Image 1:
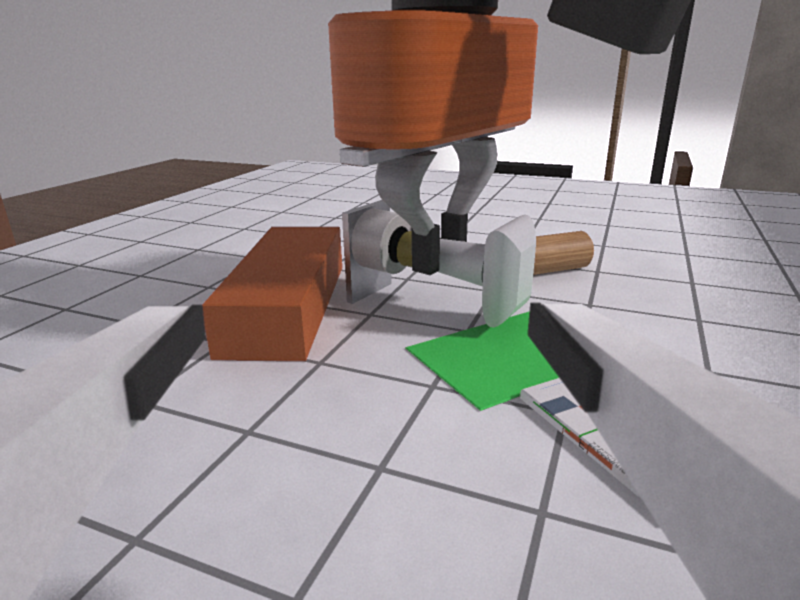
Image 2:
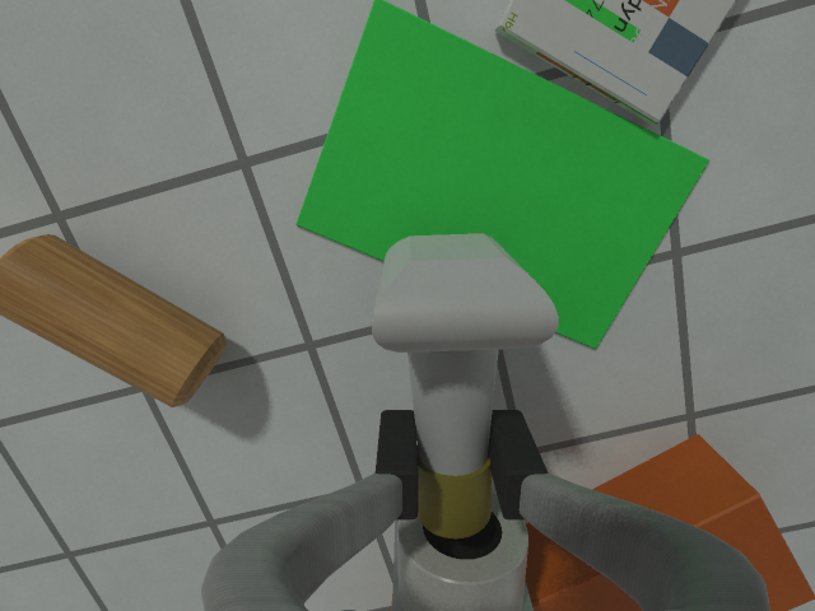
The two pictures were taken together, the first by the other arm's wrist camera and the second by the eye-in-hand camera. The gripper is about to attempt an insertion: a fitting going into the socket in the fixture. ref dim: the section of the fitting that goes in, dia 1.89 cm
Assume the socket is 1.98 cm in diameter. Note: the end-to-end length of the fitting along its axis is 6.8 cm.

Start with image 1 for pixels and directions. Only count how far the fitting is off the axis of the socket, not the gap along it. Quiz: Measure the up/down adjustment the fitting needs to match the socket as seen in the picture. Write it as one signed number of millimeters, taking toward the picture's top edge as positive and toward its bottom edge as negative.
+1 mm

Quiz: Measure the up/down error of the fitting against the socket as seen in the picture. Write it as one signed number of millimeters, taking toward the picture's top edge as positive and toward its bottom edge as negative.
-1 mm

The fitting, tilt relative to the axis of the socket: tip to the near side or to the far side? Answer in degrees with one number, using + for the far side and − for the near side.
-2

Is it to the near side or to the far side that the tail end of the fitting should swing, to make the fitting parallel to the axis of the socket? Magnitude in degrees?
near side, 2°

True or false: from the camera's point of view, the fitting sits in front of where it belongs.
False

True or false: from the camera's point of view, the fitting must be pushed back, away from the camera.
False

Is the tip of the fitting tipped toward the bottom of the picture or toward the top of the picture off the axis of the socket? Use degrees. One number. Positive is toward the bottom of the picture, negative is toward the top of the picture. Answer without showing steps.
+1

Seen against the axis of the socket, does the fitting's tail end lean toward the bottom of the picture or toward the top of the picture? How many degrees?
up, 1°

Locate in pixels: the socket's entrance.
(399, 244)

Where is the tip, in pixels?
(406, 248)

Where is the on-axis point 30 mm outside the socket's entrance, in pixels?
(447, 255)

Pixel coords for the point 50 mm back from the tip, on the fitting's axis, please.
(491, 266)

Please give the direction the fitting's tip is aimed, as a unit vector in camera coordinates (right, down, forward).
[-0.82, -0.23, 0.53]

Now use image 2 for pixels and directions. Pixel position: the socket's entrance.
(462, 527)

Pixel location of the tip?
(453, 511)

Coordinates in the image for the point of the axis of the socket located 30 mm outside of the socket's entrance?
(466, 423)

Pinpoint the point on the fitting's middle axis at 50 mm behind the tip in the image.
(452, 326)

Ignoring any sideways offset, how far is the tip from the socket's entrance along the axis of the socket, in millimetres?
3 mm

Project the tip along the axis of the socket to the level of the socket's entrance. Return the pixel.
(452, 521)

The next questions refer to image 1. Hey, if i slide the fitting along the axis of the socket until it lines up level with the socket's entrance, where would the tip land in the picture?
(401, 247)
